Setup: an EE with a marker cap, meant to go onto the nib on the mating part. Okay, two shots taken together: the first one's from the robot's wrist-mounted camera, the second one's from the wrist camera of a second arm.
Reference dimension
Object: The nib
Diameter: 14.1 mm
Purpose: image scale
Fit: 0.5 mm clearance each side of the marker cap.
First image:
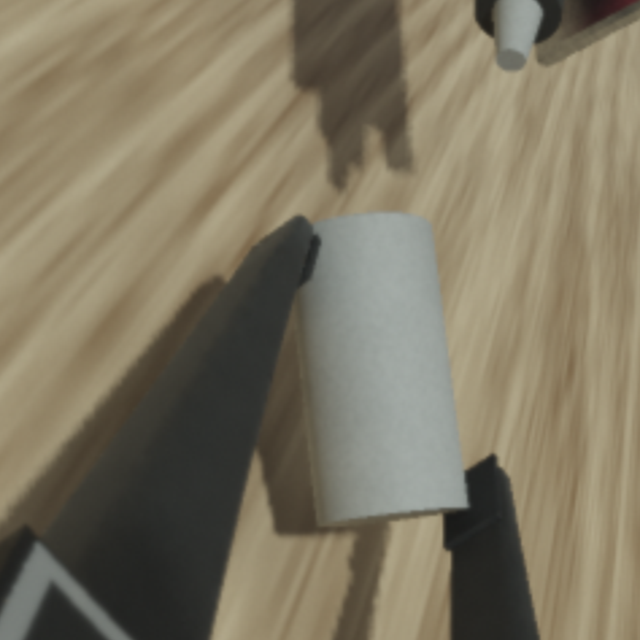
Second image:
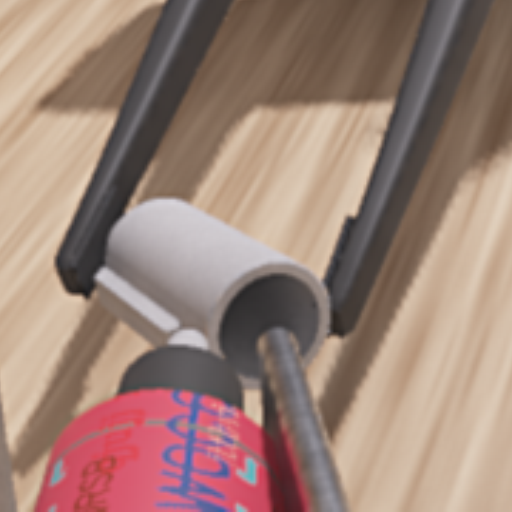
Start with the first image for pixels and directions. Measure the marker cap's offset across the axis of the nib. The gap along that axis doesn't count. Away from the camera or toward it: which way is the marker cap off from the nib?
away
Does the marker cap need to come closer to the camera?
Yes.
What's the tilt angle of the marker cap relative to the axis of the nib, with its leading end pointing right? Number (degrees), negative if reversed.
-17
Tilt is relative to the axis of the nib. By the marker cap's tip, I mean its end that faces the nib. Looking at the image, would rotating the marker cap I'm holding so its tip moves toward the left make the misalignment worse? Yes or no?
Yes
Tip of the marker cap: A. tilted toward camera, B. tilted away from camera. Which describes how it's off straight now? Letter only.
A
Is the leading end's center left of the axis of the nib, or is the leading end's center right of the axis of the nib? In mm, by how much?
15.6 mm left
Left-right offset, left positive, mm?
15.6 mm
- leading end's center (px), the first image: (358, 232)
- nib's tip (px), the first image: (510, 60)
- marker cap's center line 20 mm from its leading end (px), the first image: (377, 389)
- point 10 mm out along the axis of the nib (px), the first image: (503, 110)
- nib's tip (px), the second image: (187, 346)
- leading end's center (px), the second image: (270, 327)
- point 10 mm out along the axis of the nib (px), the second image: (193, 303)
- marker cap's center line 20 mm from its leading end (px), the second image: (204, 285)
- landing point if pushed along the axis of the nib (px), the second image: (265, 456)
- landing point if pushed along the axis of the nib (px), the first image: (394, 73)
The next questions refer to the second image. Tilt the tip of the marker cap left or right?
Left
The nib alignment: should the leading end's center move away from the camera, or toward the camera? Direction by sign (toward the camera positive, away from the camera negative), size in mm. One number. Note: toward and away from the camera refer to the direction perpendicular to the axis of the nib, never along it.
13.9
